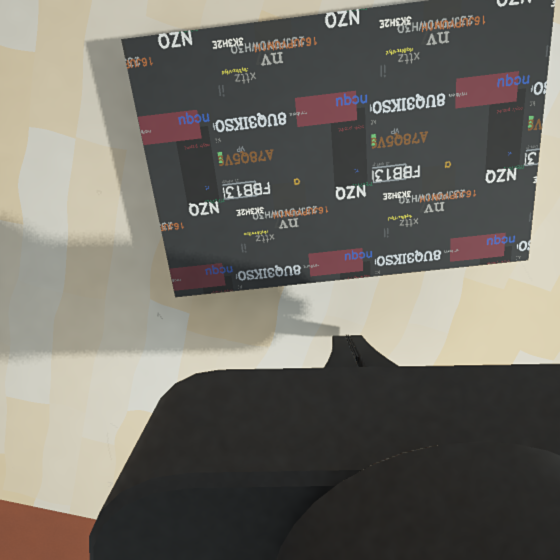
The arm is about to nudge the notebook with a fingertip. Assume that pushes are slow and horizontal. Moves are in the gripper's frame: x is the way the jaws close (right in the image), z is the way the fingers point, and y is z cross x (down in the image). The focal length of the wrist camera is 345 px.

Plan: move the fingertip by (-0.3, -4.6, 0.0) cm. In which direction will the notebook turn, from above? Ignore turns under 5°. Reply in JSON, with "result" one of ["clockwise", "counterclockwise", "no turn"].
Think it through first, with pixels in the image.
The push goes from (346, 339) to (344, 230).
In the image, it goes mostly up.
The center of mass is at (340, 160).
The push's line passes through the center of mass.
Pushing up, through the center of mass, slides it with almost no turn.
Answer: {"result": "no turn"}
